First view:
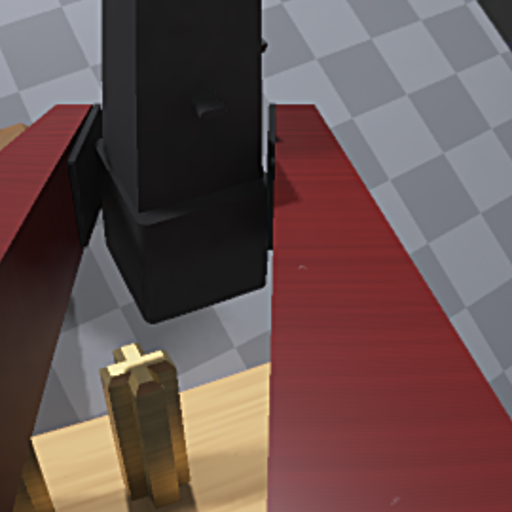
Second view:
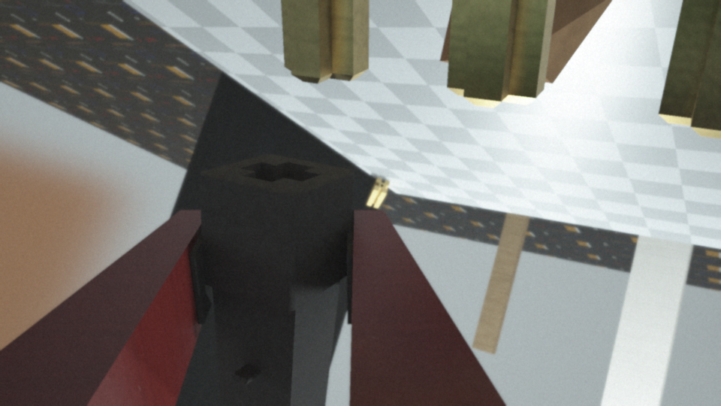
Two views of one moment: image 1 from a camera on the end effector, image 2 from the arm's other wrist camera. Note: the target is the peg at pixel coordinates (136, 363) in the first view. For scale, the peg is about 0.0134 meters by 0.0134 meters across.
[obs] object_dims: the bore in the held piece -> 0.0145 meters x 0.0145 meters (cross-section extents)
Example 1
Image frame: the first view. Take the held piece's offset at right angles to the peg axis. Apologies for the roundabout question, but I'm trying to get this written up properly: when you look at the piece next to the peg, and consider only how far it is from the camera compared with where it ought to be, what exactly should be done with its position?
Move it closer to the camera
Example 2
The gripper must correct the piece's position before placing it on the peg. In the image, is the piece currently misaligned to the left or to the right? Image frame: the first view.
To the right
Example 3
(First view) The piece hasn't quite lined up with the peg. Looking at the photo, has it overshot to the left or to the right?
It has overshot to the right.
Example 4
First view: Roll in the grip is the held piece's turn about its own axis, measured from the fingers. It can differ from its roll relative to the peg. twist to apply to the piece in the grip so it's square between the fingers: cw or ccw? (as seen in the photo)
cw
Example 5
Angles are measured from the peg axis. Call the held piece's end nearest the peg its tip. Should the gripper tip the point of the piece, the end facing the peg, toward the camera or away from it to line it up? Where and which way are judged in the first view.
Toward the camera
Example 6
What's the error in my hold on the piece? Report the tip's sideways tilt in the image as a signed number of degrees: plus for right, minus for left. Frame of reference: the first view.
-2°
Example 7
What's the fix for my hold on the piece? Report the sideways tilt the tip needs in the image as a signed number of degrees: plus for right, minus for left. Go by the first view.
2°
